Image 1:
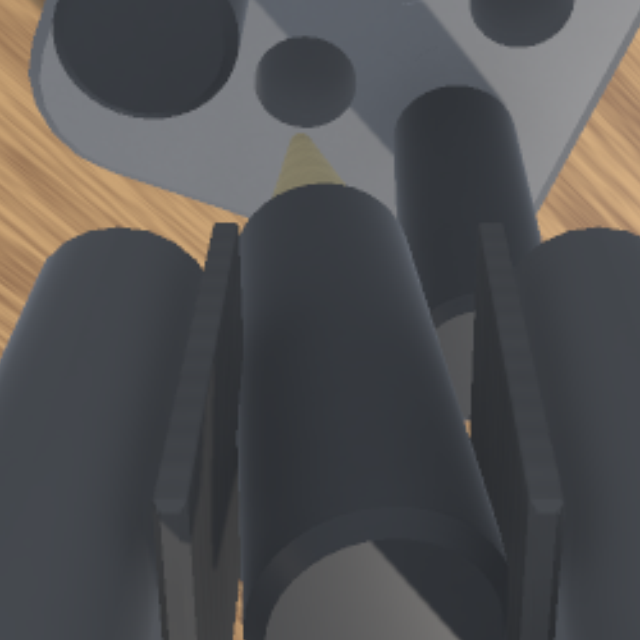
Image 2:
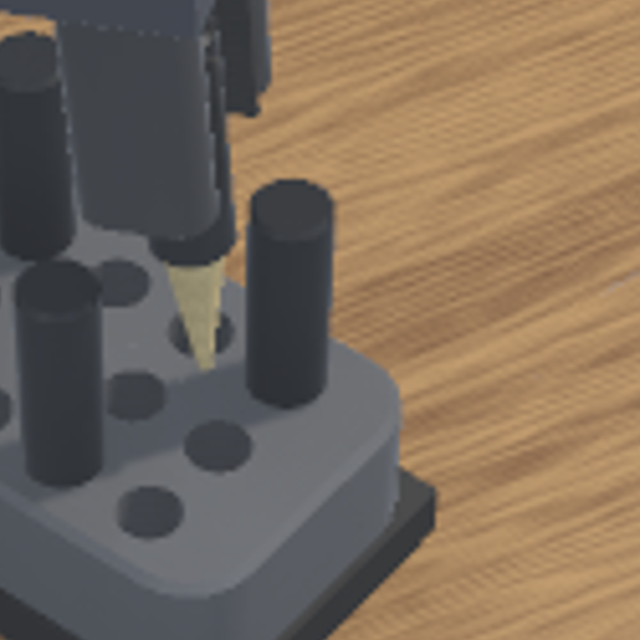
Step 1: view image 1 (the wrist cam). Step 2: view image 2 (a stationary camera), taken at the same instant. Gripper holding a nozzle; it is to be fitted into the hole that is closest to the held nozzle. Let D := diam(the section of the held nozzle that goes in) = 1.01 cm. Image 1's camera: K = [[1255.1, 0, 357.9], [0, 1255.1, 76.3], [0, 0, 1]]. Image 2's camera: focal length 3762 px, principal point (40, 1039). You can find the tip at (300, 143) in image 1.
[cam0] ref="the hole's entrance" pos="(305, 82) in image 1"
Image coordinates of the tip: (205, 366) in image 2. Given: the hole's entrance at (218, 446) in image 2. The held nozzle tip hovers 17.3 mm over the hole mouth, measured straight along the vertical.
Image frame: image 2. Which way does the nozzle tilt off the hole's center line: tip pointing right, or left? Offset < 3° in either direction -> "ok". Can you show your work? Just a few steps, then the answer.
Tip at (205, 366)
20 mm back along its center line: (194, 262)
If it were straight, that would be at (205, 274)
The difference has a component of 11.3 px left
At about 6.66 px/mm, that's 11.3 / 6.66 = 1.7 mm
Its tail end leans asin(1.7 / 20) = 5° that way, so its tip points right
Final answer: right
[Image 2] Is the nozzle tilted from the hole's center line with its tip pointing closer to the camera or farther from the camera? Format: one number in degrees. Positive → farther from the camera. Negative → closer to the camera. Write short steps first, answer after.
If it were straight, the nozzle would be seen about 43° from end-on
It's seen about 51° from end-on
Its tail end leans 51 - 43 = 8° farther from the camera, so its tip points closer to the camera
Final answer: -8
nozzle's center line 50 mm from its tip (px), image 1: (357, 478)
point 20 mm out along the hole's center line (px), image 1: (297, 179)
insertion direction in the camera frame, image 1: [0.00, -0.44, 0.90]
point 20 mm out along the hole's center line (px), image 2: (219, 358)
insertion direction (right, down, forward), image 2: [0.03, 0.54, 0.84]
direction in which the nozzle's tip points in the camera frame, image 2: [0.11, 0.65, 0.75]
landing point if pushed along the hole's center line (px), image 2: (204, 442)
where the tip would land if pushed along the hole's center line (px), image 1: (307, 63)
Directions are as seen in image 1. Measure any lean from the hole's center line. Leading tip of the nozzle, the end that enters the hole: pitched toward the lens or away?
Away
